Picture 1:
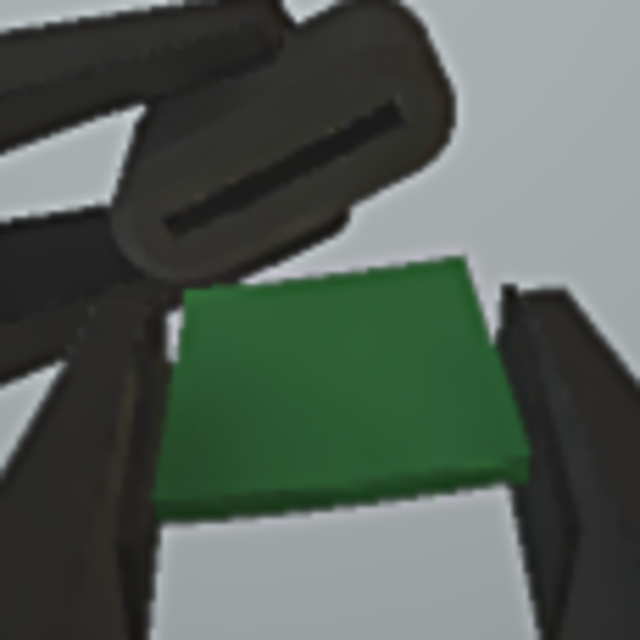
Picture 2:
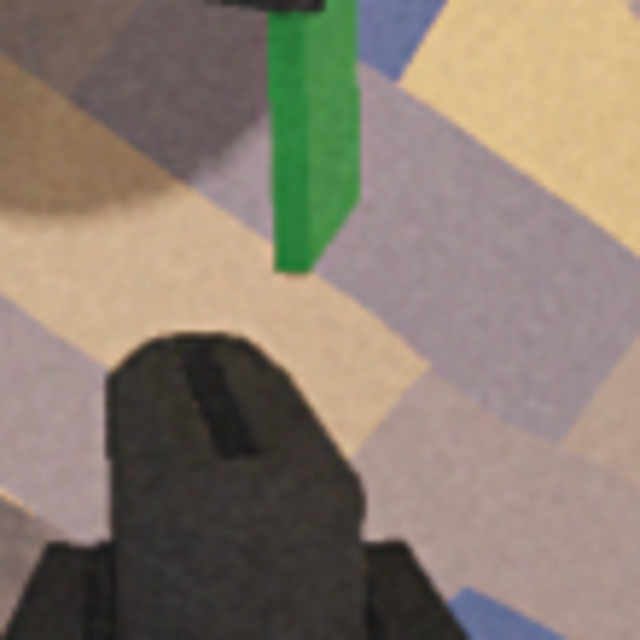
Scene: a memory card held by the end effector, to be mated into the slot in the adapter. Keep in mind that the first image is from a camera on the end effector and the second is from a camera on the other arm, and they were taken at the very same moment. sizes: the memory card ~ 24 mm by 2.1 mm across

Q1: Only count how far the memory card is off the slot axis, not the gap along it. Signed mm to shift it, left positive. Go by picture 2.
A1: 7.2 mm

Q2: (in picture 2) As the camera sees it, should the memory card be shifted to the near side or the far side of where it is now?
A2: the near side

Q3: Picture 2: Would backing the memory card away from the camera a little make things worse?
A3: Yes

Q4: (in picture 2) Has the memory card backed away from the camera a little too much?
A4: Yes
